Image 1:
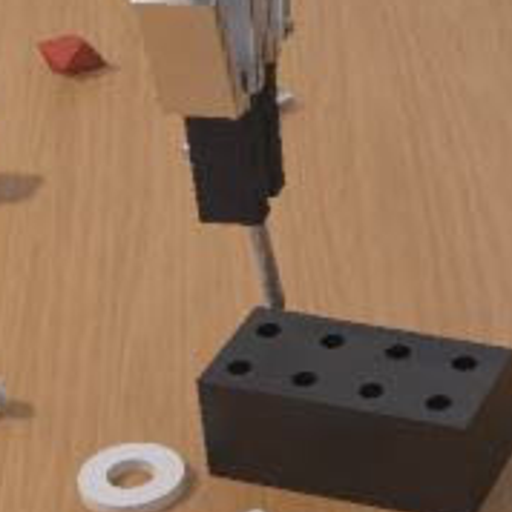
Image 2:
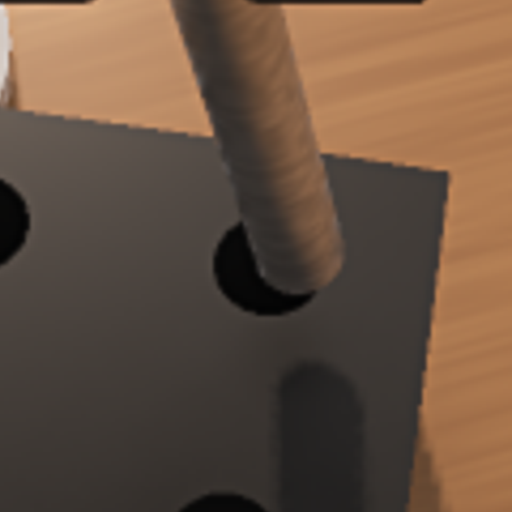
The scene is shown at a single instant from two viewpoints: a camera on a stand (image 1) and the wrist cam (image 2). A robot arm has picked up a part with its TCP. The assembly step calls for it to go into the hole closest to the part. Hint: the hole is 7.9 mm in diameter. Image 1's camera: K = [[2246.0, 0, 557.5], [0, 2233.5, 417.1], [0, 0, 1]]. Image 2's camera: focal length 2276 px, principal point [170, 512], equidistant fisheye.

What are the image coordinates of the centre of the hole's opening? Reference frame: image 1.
[268, 330]
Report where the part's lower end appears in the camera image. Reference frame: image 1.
[277, 306]
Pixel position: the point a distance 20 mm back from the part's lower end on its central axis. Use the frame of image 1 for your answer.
[265, 257]
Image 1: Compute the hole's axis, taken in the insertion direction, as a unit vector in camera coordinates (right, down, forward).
[0.02, 0.81, 0.58]
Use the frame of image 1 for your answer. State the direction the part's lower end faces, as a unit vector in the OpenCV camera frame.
[0.09, 0.70, 0.71]
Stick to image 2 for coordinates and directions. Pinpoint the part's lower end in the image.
[301, 257]
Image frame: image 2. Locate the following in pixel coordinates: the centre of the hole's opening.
[268, 265]
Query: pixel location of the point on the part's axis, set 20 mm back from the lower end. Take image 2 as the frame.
[256, 104]
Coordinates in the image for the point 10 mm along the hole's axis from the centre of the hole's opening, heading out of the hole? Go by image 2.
[274, 202]
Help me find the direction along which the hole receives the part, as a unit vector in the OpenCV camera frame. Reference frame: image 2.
[0.00, 0.32, 0.95]
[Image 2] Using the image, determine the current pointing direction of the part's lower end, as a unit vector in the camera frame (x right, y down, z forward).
[0.18, 0.36, 0.92]
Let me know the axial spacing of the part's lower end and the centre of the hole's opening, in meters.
0.0077
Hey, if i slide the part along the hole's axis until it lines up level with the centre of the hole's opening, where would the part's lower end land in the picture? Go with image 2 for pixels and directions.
[295, 303]
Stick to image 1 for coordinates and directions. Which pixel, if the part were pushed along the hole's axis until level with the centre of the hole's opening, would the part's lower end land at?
[279, 327]
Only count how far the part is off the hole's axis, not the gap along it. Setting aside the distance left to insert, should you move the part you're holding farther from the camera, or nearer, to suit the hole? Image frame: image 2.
Farther
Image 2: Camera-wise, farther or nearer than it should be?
Nearer
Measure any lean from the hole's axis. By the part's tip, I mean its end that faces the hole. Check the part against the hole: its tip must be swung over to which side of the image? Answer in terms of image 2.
Left
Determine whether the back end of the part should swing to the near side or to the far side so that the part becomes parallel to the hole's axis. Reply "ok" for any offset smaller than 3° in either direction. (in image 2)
ok
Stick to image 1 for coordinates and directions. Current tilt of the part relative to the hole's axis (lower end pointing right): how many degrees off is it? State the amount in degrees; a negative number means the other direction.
6
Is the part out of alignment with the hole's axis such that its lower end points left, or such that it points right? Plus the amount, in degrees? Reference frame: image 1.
6° right
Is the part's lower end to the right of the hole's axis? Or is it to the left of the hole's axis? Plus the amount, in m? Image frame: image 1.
0.0034 m right
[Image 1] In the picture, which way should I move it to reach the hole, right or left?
left
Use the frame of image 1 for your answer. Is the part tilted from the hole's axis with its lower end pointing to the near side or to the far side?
Far side
